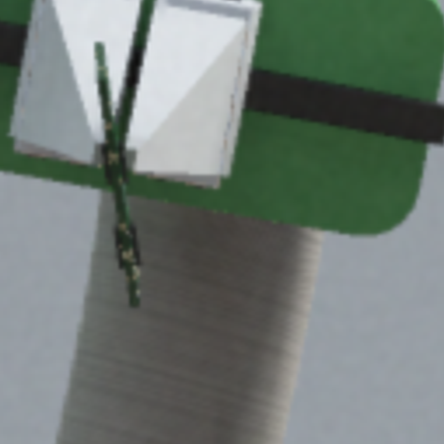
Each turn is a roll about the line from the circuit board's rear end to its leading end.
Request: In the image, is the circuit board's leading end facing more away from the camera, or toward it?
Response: toward
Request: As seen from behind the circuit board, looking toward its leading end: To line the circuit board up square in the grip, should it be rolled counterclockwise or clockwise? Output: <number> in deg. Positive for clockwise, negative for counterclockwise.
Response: -19
